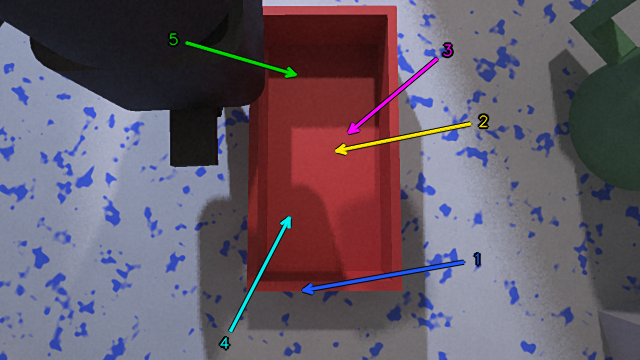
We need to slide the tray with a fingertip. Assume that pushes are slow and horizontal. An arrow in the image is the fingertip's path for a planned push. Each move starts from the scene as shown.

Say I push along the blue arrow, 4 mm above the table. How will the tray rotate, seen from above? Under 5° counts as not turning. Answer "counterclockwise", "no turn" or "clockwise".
clockwise

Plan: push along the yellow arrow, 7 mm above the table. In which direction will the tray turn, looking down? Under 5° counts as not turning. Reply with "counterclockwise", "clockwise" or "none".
none

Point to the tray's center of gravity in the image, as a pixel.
(323, 151)
